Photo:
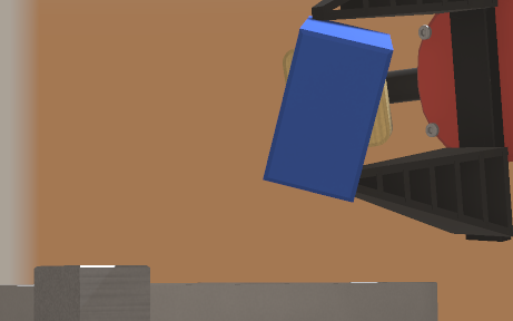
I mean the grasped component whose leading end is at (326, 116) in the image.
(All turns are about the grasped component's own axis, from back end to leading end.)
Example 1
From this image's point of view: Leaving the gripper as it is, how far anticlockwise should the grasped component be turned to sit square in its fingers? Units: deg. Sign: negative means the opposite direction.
19
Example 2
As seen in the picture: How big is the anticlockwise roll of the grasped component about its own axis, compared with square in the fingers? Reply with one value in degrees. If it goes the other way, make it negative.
-19
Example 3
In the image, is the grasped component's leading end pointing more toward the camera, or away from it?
Toward
